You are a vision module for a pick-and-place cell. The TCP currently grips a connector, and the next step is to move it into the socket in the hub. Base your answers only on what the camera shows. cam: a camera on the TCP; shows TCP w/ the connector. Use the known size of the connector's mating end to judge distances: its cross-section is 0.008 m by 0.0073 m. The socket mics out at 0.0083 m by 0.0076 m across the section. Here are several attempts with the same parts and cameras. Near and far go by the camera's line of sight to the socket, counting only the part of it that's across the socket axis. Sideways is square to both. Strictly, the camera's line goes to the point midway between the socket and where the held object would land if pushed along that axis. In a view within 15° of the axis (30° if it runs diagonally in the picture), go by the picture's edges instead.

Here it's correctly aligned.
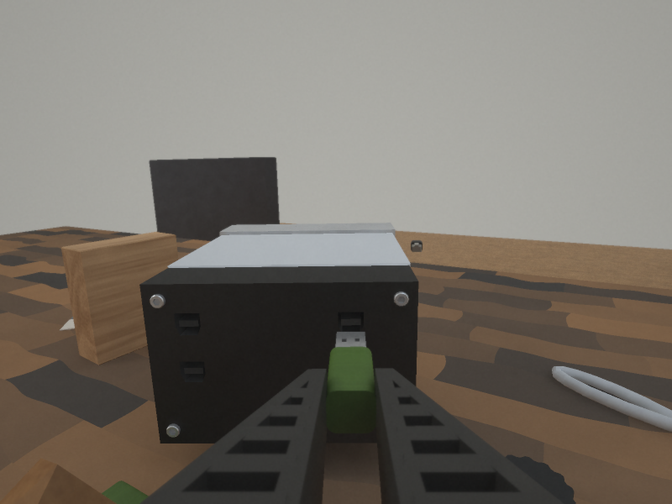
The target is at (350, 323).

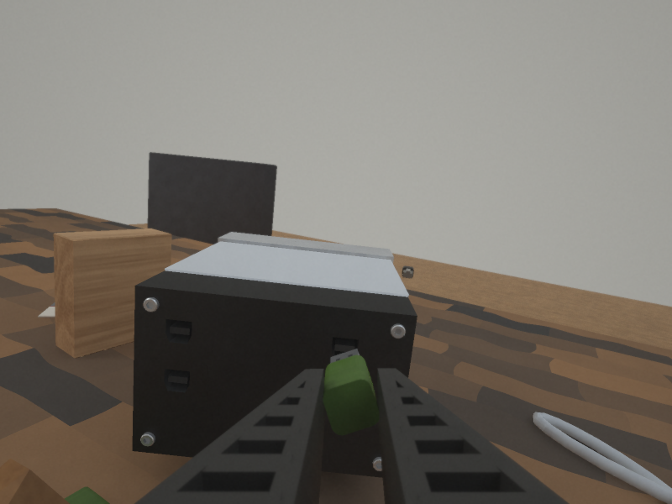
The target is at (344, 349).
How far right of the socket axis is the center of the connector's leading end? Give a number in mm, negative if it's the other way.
1
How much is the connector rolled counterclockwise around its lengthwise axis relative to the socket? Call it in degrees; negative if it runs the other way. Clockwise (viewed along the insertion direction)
24
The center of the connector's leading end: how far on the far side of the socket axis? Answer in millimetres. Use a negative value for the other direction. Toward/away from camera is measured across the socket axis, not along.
-1
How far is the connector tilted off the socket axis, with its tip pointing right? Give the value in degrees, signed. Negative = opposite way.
-1
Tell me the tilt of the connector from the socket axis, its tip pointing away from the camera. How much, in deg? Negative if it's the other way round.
11

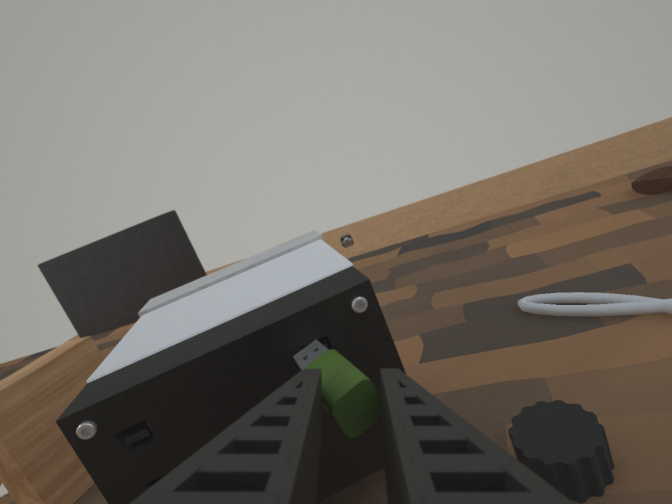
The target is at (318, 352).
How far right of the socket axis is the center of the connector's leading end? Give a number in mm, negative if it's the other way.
-3
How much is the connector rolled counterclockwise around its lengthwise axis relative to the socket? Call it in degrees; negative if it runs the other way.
8
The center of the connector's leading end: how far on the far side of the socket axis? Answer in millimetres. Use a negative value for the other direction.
0
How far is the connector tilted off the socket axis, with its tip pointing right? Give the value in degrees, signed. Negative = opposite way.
-11
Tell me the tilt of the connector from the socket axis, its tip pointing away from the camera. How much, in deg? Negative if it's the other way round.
0

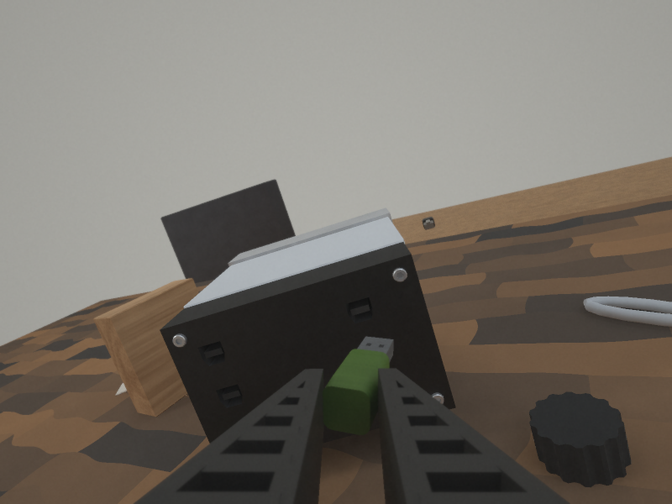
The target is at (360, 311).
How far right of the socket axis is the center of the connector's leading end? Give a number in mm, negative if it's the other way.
5
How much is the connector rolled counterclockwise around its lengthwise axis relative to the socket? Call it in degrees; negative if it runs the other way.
-17
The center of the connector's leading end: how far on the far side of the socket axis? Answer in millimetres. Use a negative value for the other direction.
4
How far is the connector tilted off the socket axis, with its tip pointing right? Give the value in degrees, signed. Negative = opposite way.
16
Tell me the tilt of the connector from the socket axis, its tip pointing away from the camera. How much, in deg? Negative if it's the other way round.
5

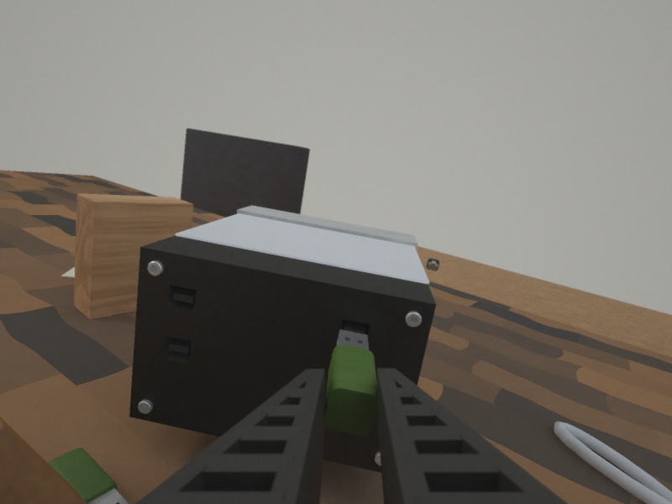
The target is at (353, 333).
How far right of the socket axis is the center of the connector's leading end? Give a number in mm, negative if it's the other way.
0
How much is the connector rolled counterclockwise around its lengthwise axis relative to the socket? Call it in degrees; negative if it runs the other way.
-2
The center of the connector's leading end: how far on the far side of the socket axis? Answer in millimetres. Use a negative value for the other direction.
1
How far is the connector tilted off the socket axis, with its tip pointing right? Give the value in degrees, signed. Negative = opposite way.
-4
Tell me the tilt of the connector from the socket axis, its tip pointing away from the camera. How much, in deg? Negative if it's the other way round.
0

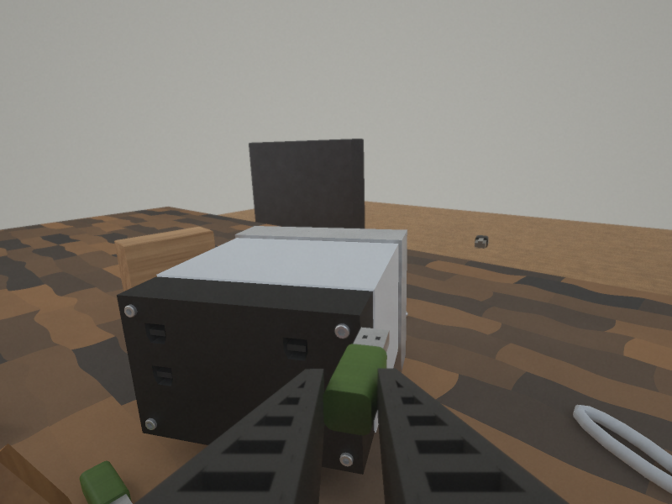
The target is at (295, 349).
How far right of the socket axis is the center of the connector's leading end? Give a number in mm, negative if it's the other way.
19
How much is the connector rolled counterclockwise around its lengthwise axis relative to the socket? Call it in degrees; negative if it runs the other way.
0
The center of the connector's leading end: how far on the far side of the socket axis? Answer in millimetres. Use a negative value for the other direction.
-21
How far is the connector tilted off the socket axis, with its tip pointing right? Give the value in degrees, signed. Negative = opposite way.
0
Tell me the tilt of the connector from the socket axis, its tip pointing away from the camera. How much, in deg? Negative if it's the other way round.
0

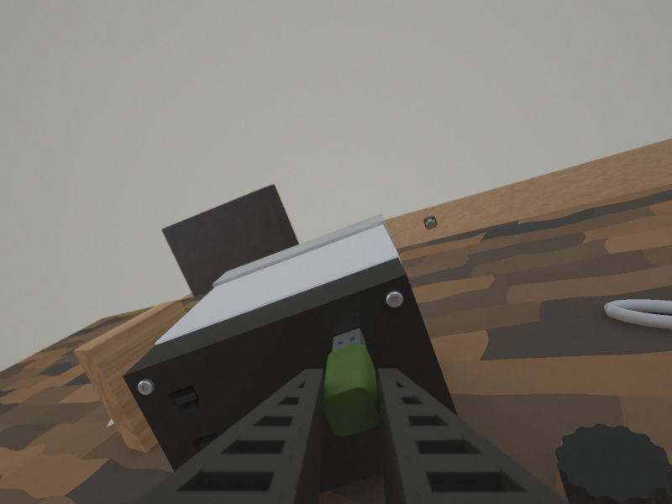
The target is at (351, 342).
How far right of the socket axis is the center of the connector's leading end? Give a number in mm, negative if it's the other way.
0
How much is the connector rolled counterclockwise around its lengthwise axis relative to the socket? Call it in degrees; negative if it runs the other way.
0
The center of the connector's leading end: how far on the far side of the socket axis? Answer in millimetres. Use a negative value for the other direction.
0
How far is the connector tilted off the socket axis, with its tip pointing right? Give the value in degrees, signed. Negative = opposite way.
0
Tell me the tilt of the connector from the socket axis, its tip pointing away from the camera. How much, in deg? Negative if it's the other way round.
0

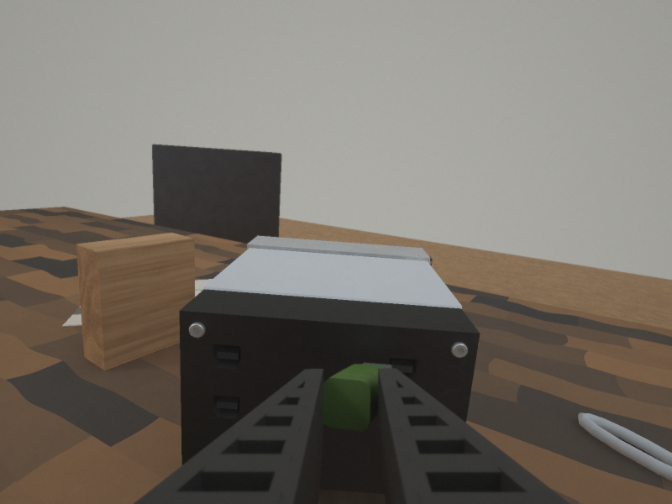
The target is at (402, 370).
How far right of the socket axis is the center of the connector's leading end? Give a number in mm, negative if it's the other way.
-7
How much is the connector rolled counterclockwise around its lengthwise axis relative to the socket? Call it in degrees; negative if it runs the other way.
5
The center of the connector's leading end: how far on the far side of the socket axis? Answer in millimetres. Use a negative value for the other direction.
-3
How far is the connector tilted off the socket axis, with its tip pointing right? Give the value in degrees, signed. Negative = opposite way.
12
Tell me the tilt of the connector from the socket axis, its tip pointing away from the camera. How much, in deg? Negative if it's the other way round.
22
